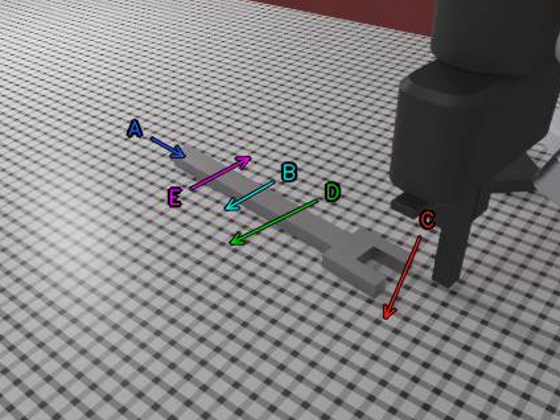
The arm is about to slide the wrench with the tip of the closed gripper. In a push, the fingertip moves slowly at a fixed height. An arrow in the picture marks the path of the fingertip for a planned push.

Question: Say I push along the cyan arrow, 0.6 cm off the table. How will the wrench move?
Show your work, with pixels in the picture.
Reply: The push goes from (273, 182) to (226, 208).
In the picture, it goes mostly left.
The center of mass is at (280, 211).
The push's line passes above the center of mass.
Pushing left, above the center of mass, turns it counterclockwise.
Answer: It slides, and turns counterclockwise by about 20° (seen from above).
